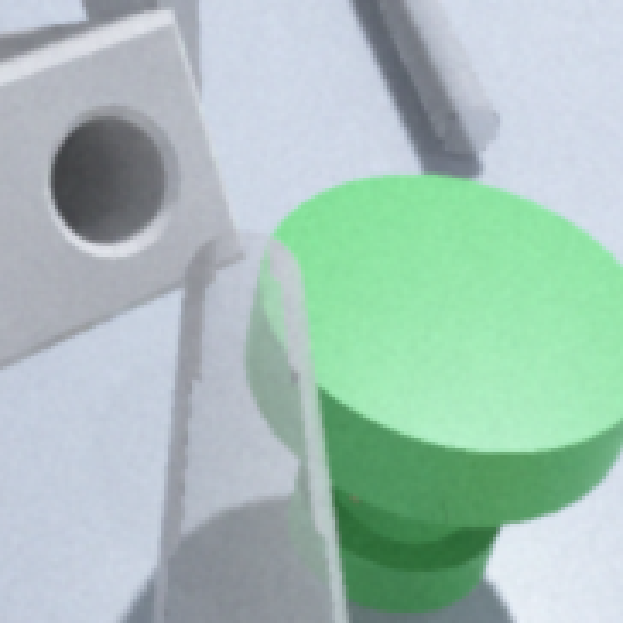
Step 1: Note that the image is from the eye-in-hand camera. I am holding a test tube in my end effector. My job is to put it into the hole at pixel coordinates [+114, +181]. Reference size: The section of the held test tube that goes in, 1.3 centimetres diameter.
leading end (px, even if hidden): (243, 285)
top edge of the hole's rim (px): (119, 116)
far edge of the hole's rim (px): (170, 187)
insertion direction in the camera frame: [-0.55, -0.05, 0.83]
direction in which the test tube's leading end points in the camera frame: [-0.03, -0.28, 0.96]
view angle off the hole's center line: 27.4 degrees
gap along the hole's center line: 16.5 mm
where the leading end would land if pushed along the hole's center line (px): (169, 275)
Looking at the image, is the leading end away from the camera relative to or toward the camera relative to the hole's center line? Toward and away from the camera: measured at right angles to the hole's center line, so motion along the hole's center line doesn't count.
away
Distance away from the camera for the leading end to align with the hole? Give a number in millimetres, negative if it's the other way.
-8.2
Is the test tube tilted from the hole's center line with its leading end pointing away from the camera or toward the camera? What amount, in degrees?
away, 30.1 degrees
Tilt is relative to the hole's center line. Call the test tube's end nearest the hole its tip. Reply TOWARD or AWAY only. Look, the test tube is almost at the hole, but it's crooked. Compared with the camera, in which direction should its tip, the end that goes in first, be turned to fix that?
TOWARD
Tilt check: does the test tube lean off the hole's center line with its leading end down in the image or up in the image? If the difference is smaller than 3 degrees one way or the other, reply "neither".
up
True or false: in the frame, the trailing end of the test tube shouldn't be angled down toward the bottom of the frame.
True
